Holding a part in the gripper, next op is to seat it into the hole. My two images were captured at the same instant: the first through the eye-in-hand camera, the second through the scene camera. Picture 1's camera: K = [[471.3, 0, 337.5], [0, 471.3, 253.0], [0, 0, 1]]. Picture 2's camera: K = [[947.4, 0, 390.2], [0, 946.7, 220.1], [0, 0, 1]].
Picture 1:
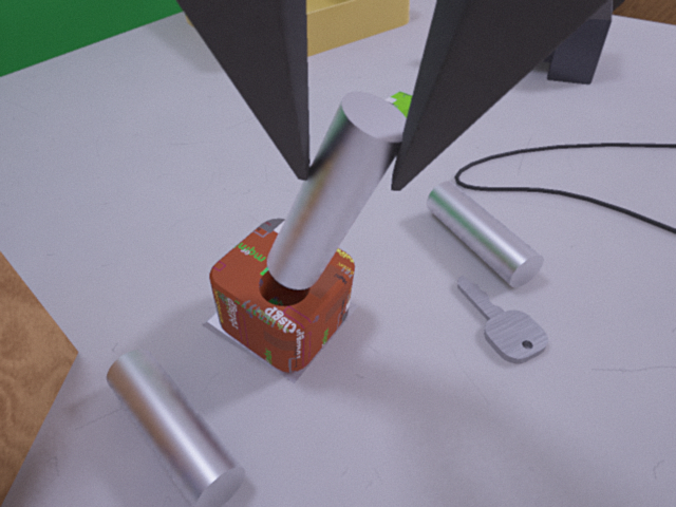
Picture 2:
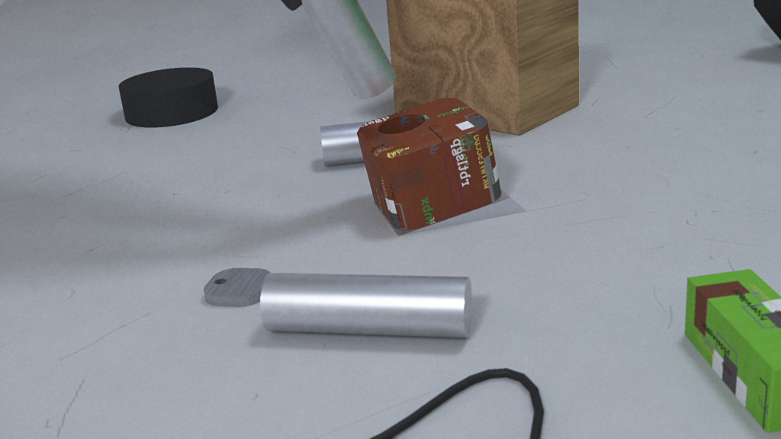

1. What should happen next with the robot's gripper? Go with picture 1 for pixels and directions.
Tilt the part's tail end 19° left, pivoting on its leading end. Move the part 3.1 mm left and 5.5 mm away from the camera. Then guide it straight in.
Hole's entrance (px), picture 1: (284, 285)
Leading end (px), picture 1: (293, 266)
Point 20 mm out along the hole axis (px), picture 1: (283, 247)
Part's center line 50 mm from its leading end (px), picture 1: (360, 145)
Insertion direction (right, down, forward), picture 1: [-0.07, 0.65, 0.76]
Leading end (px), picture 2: (374, 83)
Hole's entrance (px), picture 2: (401, 124)
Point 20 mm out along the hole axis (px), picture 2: (389, 73)
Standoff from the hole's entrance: 17.3 mm
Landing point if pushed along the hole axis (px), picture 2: (385, 127)
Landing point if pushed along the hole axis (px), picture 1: (293, 297)
